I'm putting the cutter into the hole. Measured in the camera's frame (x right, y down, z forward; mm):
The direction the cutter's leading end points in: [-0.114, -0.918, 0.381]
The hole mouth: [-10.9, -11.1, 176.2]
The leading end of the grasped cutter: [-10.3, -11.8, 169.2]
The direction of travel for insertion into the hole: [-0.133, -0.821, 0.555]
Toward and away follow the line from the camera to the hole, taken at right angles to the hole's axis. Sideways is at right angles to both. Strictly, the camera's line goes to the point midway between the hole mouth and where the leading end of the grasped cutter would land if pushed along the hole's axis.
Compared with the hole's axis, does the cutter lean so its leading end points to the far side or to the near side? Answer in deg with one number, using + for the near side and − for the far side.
11
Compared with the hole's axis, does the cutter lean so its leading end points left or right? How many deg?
Right, 1°
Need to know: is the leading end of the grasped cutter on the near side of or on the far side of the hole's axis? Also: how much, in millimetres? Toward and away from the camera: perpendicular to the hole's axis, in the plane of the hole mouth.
Near side, 6 mm
